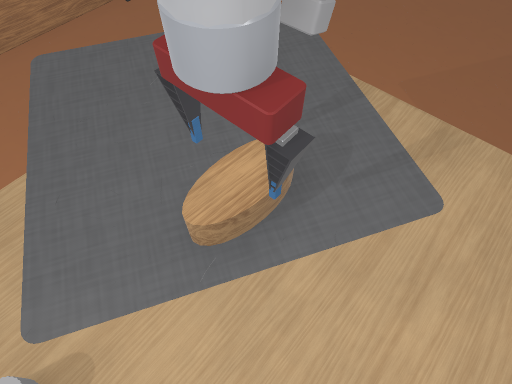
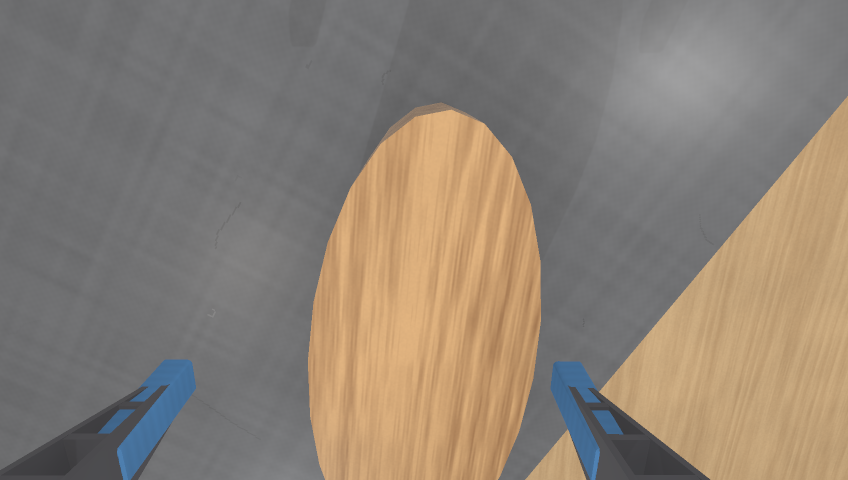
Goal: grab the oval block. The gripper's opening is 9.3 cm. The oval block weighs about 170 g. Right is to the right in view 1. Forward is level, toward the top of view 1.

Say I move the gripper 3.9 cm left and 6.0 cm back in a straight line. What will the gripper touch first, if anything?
Nothing
